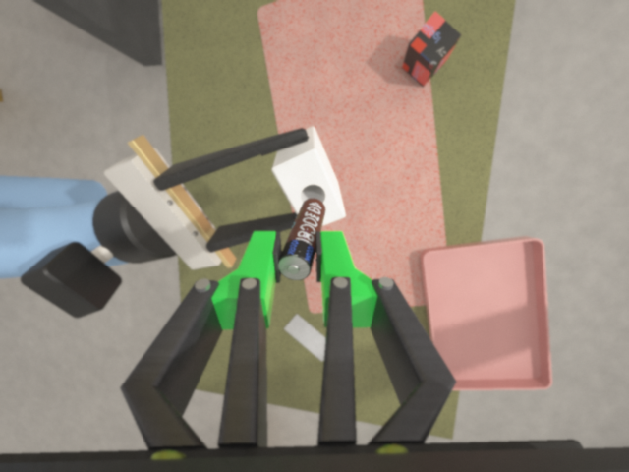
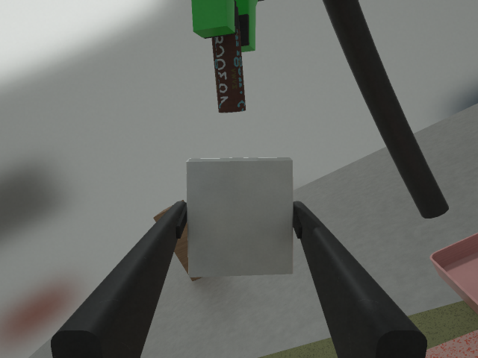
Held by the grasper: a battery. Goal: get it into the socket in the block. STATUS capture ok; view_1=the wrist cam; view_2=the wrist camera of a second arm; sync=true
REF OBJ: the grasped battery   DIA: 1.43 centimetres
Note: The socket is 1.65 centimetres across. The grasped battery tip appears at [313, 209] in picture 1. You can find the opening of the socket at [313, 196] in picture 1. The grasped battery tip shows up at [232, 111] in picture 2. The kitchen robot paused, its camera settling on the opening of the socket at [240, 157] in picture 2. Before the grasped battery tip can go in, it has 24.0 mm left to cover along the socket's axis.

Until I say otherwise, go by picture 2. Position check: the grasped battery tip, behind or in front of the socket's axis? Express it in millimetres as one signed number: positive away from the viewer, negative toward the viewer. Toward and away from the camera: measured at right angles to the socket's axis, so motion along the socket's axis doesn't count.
1

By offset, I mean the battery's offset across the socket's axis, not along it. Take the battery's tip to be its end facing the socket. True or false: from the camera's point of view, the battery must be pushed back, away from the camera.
False

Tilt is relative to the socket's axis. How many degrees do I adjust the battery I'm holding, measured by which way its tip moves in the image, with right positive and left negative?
-4.1°

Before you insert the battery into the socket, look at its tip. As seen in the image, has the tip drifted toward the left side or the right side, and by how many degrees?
The right side, 4.1 degrees

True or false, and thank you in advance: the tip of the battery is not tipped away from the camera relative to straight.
False

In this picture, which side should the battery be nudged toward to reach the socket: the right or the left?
It should be nudged toward the right.
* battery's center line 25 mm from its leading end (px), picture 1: [305, 234]
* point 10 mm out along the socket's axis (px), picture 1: [313, 203]
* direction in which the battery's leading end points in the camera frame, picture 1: [0.16, -0.58, 0.80]
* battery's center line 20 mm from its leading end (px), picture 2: [228, 72]
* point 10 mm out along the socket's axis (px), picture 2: [239, 138]
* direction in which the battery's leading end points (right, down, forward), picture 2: [0.08, 0.97, 0.23]
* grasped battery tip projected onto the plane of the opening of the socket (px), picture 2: [232, 157]
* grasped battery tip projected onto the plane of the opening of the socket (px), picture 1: [312, 190]
